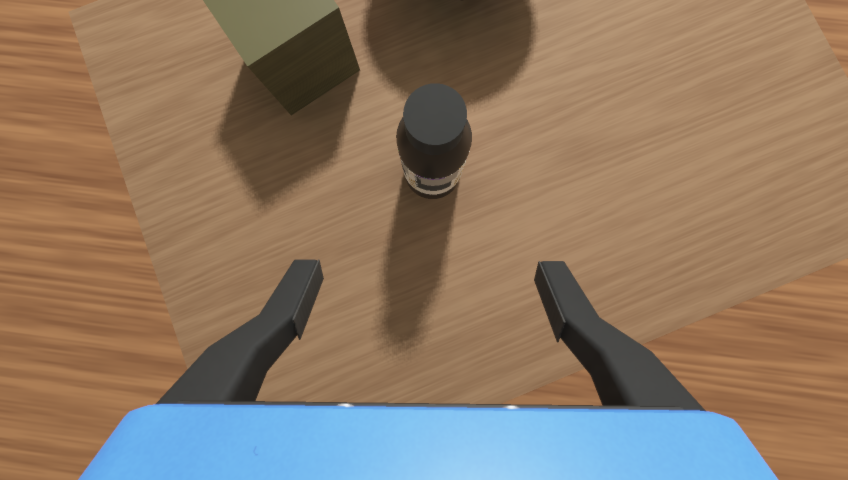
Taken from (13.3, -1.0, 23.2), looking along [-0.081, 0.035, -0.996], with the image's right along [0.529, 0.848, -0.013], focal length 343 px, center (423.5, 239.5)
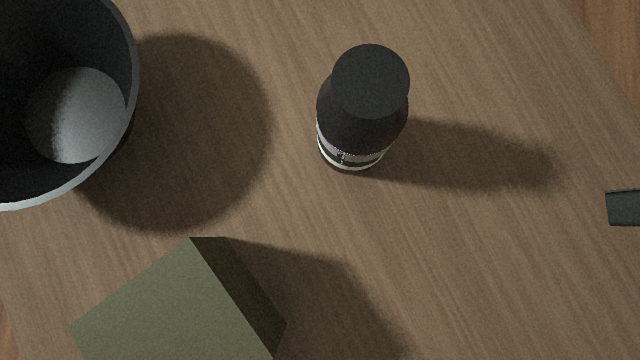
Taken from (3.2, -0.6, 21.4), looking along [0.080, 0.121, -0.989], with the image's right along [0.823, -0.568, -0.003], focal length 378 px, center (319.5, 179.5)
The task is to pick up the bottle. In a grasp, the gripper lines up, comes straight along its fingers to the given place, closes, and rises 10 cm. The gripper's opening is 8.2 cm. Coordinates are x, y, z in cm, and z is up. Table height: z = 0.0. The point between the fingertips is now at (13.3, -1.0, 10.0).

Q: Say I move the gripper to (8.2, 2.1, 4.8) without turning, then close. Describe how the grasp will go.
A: It's held firmly, and lifts cleanly.
